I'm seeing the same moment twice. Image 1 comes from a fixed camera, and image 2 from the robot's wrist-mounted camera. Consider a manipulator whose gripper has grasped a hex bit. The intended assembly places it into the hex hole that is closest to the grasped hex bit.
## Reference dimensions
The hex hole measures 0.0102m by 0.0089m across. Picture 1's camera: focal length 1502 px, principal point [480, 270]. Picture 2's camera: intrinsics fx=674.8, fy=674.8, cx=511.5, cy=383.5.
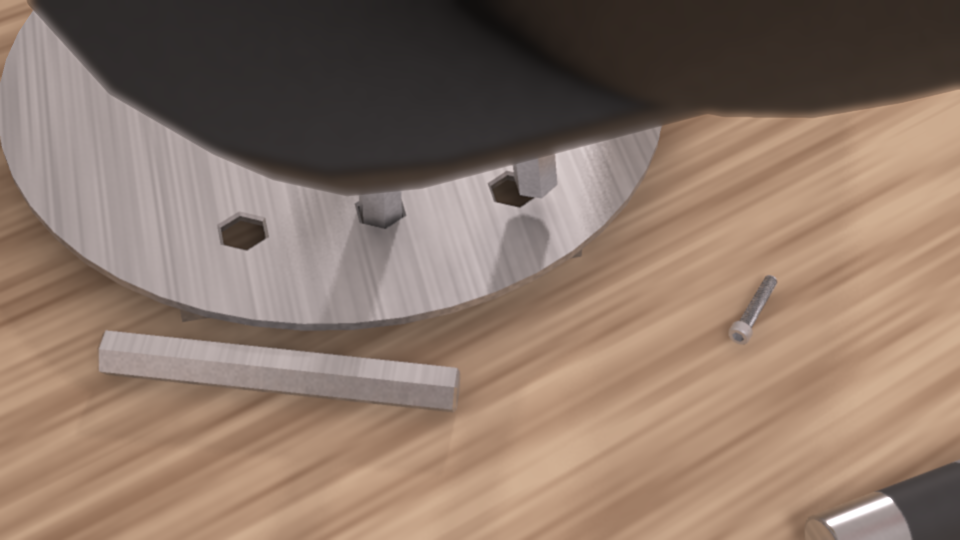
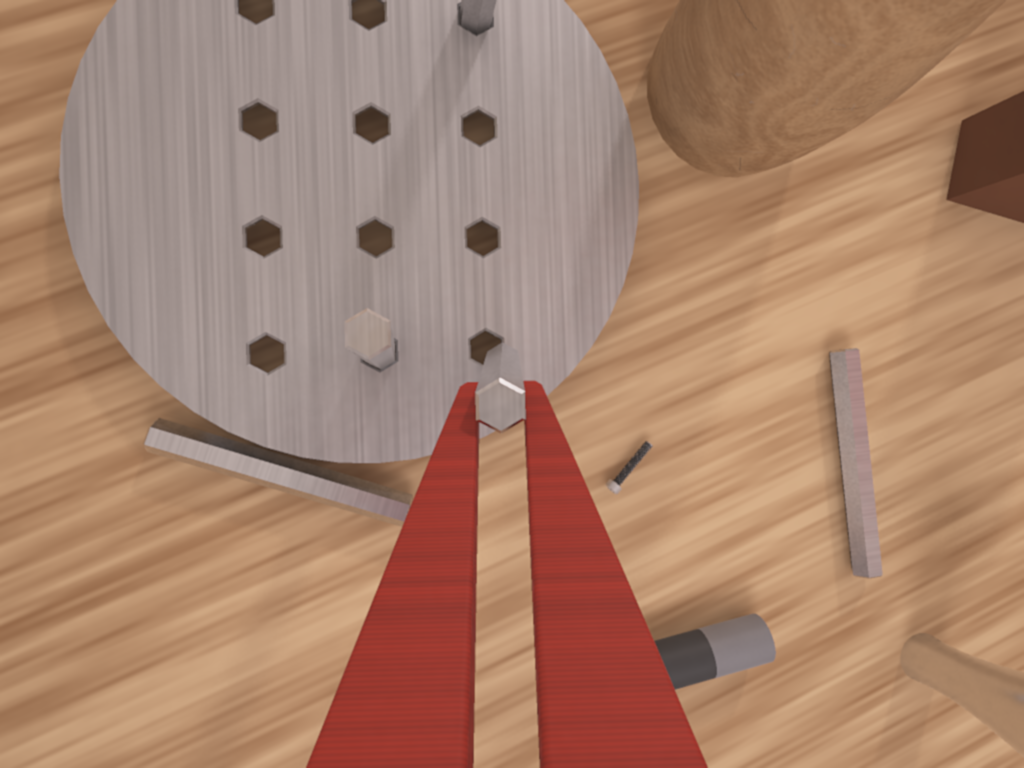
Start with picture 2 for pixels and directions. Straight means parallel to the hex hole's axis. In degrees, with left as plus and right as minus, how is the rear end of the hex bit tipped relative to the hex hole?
+8.7°
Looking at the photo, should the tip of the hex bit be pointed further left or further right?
It should be pointed further left.
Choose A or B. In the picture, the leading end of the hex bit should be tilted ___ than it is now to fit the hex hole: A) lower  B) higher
A
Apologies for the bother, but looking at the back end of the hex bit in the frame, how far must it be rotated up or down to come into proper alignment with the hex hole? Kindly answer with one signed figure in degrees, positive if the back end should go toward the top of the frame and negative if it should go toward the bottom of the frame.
+8.5°
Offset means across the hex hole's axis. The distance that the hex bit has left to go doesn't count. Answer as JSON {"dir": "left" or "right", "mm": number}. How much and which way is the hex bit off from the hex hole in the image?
{"dir": "right", "mm": 4}
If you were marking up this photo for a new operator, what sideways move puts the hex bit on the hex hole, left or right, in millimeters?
Left, 4 mm
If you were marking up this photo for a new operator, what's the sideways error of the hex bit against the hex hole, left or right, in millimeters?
Right, 4 mm
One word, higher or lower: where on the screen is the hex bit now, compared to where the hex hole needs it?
lower
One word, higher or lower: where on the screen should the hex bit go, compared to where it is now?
higher
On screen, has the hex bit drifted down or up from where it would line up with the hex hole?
Down
